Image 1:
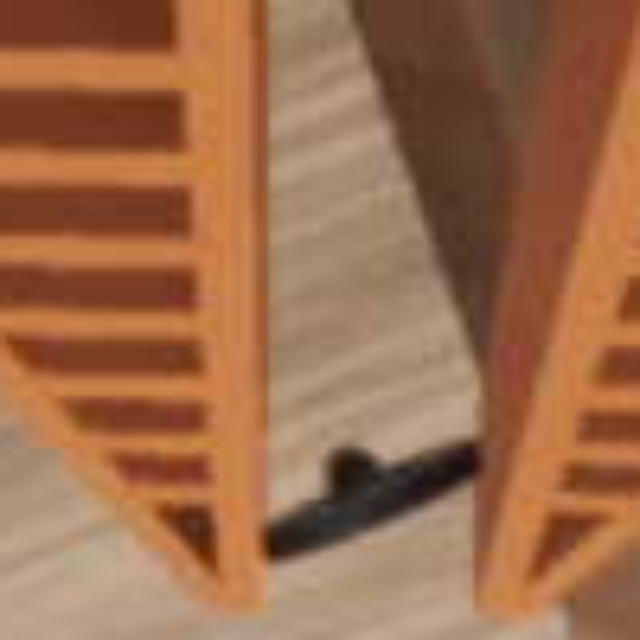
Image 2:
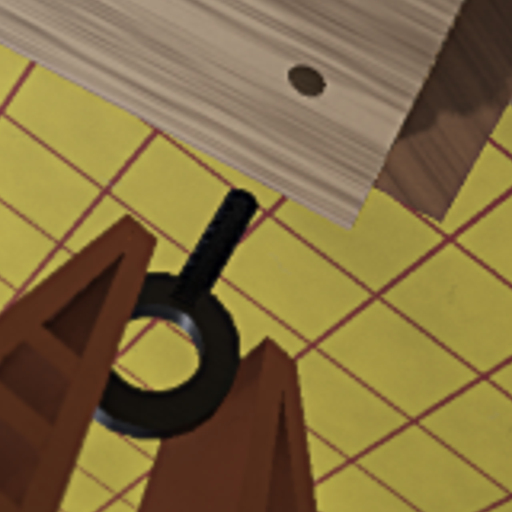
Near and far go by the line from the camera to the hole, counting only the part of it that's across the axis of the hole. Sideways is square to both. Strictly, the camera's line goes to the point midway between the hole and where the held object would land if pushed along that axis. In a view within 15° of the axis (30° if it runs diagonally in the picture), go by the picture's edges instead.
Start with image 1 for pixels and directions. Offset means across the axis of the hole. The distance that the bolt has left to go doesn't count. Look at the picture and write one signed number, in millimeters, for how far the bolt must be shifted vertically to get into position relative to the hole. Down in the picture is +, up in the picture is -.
+2.5 mm

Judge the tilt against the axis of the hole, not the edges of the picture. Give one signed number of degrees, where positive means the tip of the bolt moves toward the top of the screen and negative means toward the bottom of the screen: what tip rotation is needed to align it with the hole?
3

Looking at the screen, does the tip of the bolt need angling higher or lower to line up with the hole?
Higher
